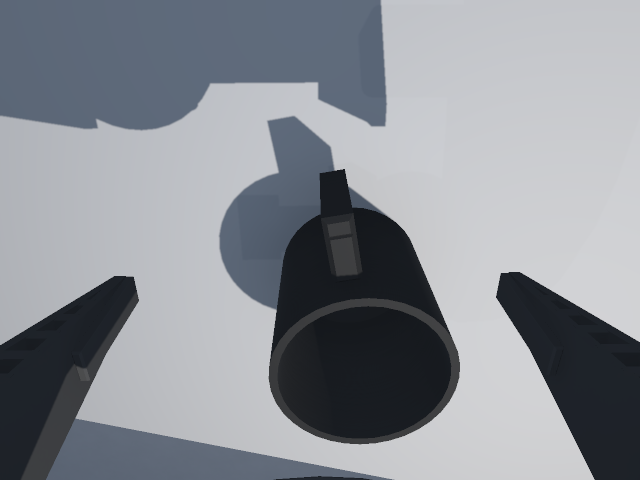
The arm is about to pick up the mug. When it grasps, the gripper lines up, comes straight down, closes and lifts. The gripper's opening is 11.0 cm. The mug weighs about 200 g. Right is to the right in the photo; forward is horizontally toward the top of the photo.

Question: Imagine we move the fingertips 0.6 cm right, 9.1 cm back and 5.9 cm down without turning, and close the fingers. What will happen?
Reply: A finger catches its edge, and pushes it aside.

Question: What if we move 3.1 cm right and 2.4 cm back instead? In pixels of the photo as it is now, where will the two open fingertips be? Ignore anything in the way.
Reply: [245, 349] and [579, 346]

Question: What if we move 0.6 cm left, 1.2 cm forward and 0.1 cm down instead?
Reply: [110, 253] and [483, 250]

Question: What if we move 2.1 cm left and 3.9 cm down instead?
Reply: [118, 233] and [406, 230]

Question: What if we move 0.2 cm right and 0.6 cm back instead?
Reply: [147, 304] and [500, 301]
